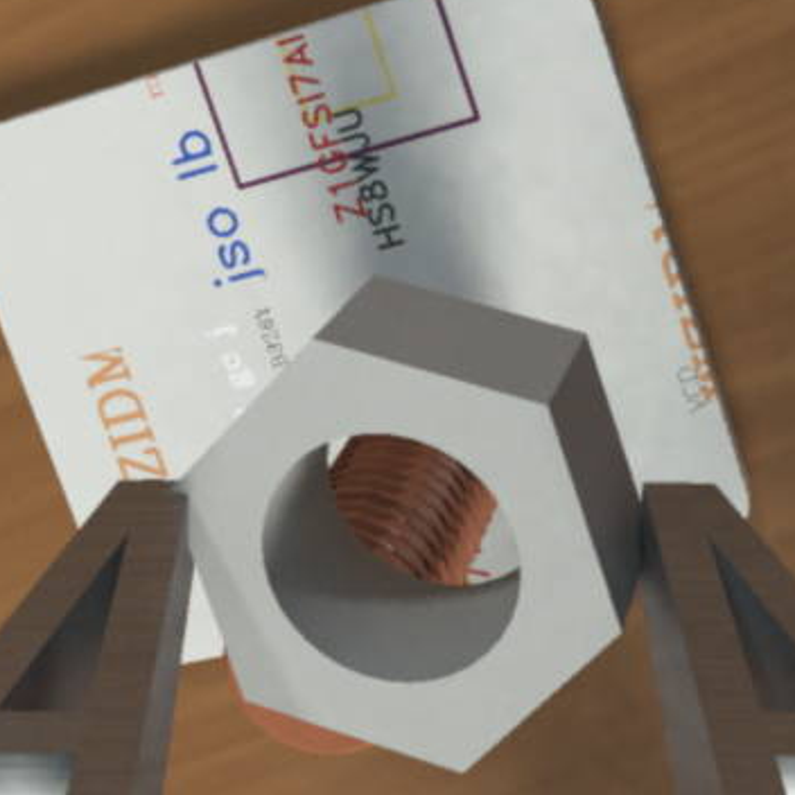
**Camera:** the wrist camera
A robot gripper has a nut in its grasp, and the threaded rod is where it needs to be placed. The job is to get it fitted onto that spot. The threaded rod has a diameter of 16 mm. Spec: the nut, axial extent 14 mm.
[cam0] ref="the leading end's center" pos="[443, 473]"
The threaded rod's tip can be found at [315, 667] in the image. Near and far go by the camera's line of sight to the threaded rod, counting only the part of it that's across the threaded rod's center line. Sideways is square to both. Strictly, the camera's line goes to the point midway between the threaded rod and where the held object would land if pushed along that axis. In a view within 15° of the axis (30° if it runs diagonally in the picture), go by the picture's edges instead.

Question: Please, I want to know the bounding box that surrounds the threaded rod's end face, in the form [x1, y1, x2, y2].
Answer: [226, 582, 406, 751]
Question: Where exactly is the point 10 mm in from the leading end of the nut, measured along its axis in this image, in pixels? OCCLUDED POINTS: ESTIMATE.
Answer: [404, 535]
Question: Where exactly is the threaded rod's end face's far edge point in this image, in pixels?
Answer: [278, 737]
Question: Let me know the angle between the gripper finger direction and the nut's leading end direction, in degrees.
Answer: 19 degrees
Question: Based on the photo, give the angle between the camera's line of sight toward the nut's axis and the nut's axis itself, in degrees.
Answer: 27 degrees
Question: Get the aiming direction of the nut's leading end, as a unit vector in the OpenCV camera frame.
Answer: [0.26, -0.24, 0.94]
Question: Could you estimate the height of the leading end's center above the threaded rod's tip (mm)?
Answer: 9 mm
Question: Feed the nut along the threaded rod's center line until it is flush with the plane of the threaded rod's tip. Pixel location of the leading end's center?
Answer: [468, 425]
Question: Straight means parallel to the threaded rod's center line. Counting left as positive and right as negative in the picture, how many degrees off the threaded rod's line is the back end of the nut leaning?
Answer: 2°
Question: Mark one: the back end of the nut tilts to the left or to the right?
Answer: left
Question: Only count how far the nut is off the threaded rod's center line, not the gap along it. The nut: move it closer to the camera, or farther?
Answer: Farther
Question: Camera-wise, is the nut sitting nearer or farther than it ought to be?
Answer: nearer
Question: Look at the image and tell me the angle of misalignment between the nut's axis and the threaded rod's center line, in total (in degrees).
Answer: 2 degrees
